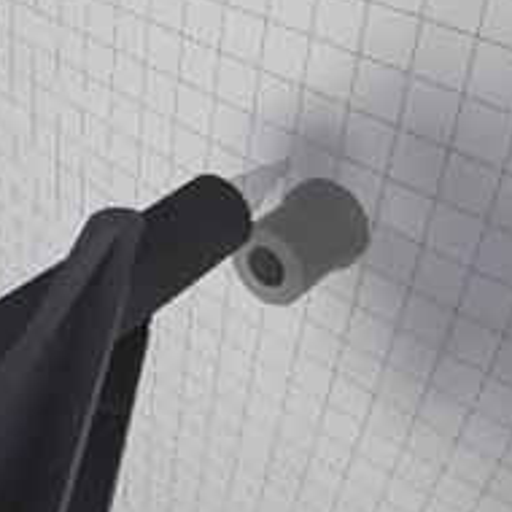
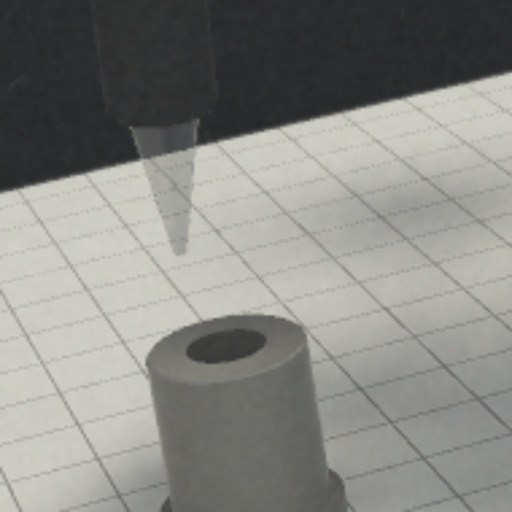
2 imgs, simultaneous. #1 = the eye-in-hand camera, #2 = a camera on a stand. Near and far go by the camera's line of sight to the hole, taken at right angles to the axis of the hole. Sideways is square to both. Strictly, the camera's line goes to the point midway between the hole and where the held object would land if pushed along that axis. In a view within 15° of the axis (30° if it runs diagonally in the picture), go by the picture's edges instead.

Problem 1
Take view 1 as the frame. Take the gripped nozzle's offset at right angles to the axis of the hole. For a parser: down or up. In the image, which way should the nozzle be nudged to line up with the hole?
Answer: down

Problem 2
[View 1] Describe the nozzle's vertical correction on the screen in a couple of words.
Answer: Move it down

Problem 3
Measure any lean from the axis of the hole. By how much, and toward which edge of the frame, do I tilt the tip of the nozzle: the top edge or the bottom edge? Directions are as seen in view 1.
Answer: 4° toward the bottom edge

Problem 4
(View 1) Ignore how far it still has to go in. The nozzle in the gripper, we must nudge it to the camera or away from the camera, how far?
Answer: Away from the camera, 29 mm.

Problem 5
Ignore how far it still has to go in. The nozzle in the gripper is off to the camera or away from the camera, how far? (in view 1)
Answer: To the camera, 29 mm.
